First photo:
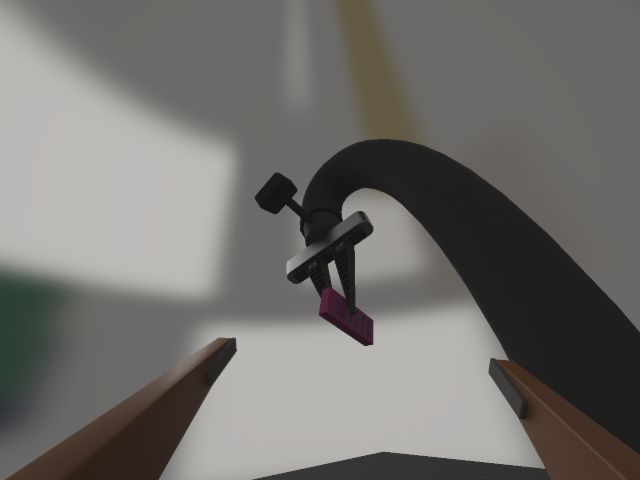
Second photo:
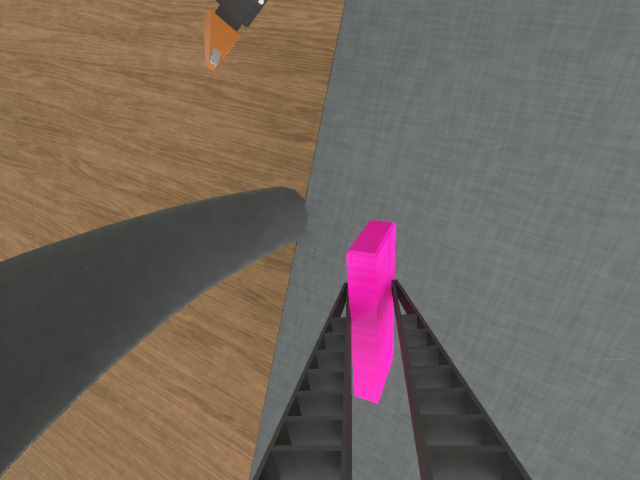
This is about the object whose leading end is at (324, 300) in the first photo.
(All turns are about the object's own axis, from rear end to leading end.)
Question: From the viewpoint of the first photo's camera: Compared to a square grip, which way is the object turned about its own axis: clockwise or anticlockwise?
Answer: clockwise
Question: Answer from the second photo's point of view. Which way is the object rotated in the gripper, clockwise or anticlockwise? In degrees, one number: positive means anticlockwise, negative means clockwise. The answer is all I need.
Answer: -19.4
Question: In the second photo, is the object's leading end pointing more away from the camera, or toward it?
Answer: toward
